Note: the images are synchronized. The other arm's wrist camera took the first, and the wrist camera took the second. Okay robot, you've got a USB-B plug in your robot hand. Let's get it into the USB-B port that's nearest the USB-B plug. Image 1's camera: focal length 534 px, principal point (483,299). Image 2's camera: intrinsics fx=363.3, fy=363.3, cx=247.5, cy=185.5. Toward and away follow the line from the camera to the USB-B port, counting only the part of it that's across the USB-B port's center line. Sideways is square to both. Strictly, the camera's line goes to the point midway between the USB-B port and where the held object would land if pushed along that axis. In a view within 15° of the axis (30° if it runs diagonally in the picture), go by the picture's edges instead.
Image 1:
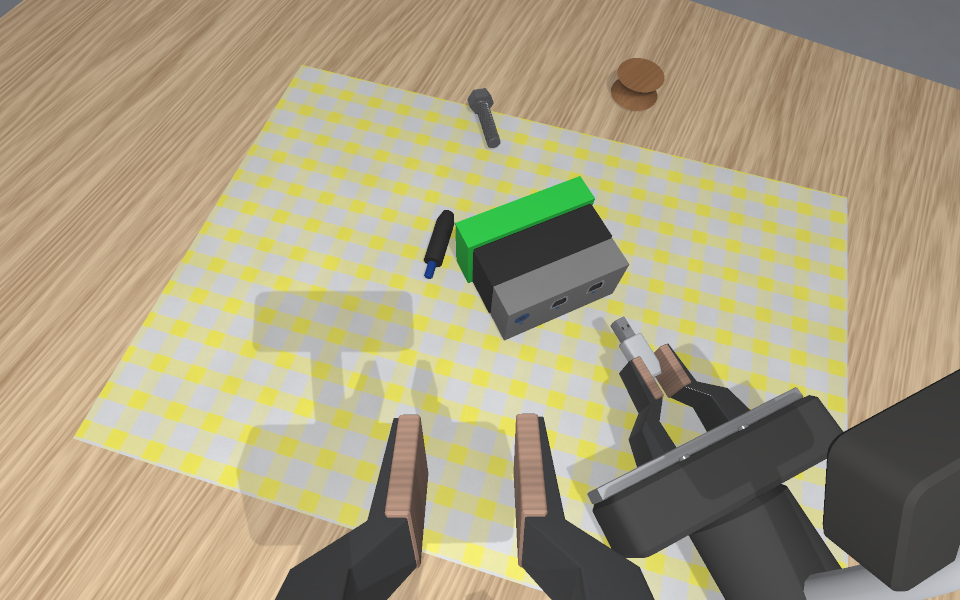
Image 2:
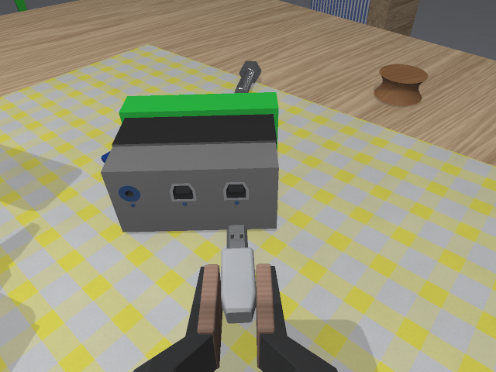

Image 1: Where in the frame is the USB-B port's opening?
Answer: (595,286)
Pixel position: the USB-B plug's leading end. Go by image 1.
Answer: (617,320)
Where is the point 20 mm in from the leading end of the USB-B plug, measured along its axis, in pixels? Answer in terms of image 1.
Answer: (637,351)
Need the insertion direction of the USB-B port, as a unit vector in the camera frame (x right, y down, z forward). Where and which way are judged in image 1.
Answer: [-0.43, -0.83, 0.37]
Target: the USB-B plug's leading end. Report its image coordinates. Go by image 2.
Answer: (236,230)
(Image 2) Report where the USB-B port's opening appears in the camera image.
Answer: (236,191)
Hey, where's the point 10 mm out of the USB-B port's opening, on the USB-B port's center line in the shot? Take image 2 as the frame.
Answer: (235,207)
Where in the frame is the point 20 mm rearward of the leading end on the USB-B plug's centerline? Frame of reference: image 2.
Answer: (238,274)
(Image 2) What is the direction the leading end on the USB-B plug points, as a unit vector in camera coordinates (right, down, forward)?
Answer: [-0.04, -0.70, 0.72]
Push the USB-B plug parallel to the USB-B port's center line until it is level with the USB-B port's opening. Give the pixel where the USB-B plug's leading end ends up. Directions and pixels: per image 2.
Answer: (237,191)
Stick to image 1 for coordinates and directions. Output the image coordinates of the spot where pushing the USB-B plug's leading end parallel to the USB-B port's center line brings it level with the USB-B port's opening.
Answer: (596,286)
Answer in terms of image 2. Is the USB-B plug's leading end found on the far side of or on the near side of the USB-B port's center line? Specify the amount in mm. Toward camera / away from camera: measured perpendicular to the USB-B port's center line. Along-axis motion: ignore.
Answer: 0.1 mm to the far side
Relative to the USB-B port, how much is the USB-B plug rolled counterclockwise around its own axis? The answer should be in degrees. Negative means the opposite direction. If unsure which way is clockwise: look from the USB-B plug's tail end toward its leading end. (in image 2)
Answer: -1
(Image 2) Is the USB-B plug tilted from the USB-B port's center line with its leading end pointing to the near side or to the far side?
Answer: Near side
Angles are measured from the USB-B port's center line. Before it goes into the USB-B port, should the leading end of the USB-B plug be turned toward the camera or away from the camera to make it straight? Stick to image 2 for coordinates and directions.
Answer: away
